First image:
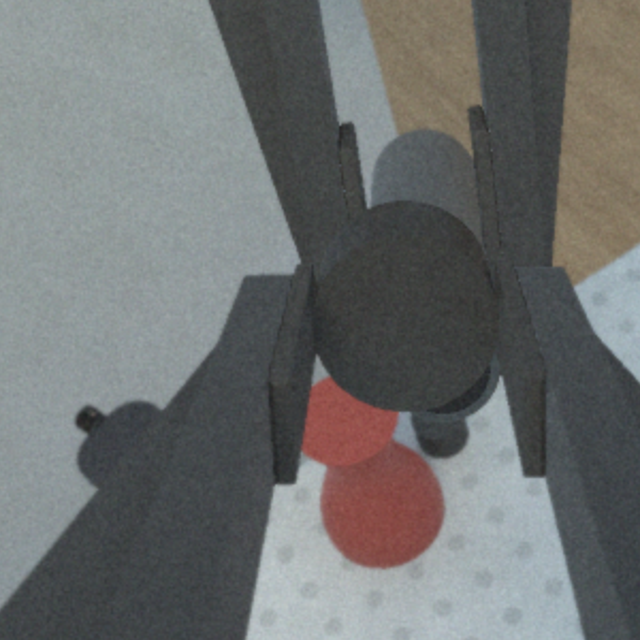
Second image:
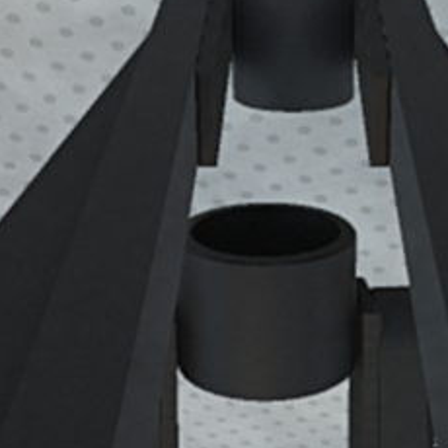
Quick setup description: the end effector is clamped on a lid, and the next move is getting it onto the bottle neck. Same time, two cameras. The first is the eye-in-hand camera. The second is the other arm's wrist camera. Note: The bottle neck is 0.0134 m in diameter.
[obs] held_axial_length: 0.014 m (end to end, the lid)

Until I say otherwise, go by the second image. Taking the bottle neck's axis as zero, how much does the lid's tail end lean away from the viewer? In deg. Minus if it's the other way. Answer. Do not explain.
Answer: 0

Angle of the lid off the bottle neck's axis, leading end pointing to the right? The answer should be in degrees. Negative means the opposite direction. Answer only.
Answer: 0

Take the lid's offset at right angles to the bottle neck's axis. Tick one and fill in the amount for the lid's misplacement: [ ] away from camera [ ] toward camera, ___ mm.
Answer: Toward camera, 14.3 mm

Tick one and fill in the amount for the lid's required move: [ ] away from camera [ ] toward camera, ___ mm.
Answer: Away from camera, 14.3 mm

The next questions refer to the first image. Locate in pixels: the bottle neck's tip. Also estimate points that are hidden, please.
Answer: (443, 370)

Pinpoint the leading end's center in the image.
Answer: (404, 282)

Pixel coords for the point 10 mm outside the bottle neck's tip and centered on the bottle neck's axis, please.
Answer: (446, 403)

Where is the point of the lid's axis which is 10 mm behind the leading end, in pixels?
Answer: (405, 313)

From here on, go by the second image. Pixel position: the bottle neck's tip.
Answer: (293, 98)

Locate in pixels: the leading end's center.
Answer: (265, 230)

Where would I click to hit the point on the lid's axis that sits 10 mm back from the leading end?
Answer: (266, 324)

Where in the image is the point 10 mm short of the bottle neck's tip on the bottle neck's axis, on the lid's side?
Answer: (293, 186)

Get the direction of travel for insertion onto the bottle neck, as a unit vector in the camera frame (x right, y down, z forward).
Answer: [0.00, -0.98, -0.18]

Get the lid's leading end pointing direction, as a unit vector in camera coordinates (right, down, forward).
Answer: [0.00, -0.98, -0.18]

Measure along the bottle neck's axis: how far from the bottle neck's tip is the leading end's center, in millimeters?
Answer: 10.0 mm

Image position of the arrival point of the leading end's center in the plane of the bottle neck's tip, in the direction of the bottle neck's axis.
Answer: (265, 132)

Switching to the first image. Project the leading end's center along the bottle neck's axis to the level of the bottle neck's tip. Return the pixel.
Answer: (403, 256)
